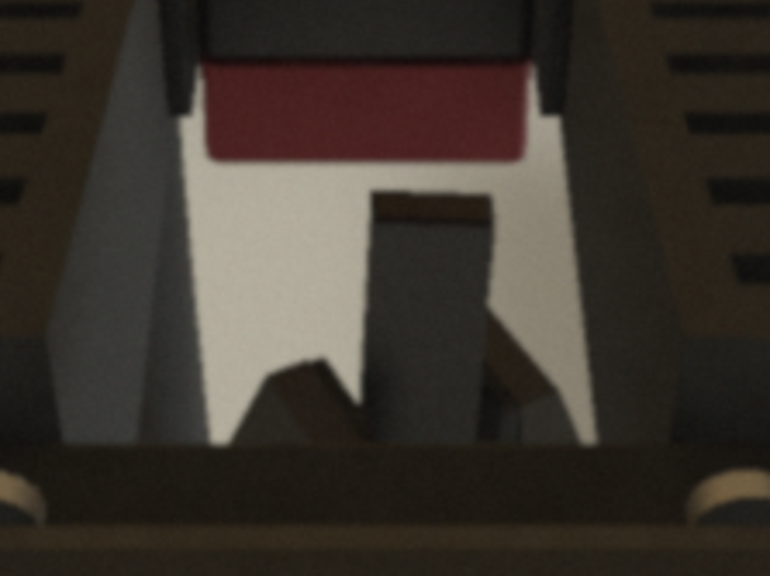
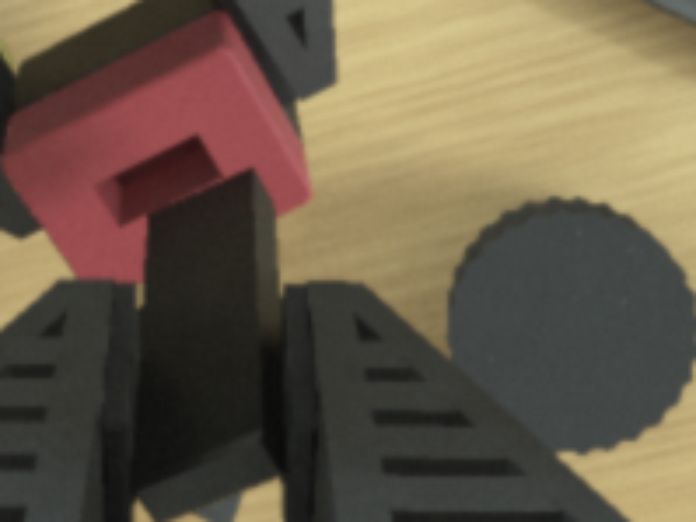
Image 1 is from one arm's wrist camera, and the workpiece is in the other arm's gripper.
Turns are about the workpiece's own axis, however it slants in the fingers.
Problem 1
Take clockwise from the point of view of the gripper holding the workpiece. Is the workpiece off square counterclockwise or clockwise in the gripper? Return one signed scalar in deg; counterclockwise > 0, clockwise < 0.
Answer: 28.5
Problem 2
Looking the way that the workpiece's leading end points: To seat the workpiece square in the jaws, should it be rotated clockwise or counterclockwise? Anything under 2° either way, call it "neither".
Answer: Clockwise
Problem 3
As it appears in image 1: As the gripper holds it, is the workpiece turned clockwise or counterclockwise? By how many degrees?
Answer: Clockwise, 28.5°
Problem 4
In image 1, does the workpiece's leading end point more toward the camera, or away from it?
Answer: Toward
